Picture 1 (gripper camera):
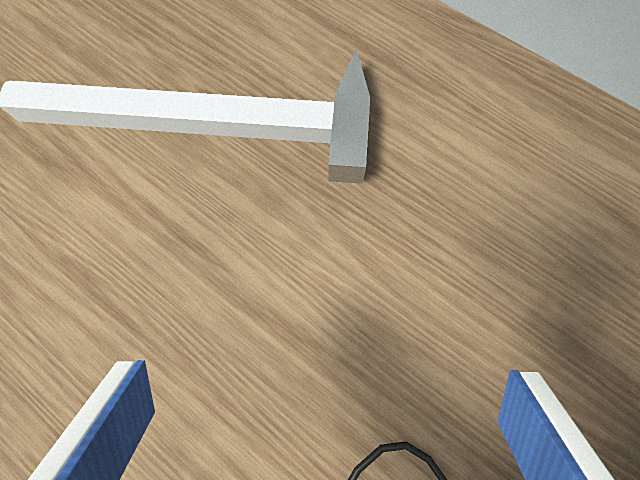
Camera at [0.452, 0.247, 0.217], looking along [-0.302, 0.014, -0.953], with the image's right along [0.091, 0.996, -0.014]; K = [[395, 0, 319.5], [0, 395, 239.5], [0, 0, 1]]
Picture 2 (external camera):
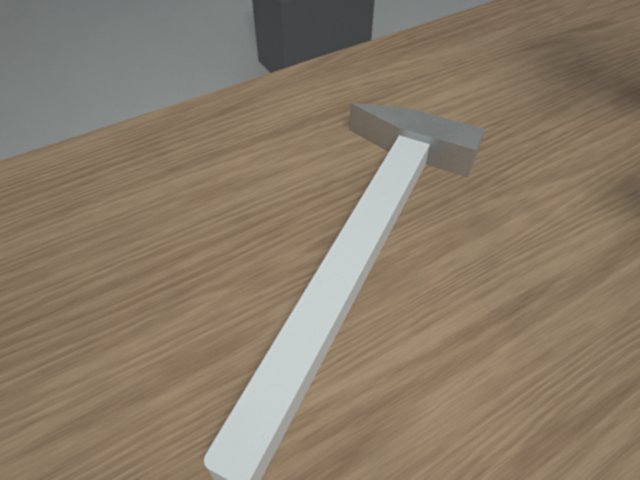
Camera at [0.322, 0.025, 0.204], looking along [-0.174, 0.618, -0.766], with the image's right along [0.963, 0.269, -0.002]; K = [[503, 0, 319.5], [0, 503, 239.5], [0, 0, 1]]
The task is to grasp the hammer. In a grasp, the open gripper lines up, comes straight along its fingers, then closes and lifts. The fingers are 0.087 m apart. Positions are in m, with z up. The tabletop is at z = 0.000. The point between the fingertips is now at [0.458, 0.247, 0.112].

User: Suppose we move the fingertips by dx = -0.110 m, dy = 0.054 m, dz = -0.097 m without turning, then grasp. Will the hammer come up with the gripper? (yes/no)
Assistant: no

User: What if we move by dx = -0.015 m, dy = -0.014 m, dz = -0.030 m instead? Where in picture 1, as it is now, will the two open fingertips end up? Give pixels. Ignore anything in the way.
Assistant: [147, 336] and [410, 342]

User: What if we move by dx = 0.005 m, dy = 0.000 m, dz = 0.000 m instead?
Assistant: [150, 407] and [507, 417]

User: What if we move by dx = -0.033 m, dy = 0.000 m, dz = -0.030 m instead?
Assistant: [190, 282] and [443, 287]

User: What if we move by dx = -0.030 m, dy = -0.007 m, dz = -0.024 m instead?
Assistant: [163, 288] and [428, 294]
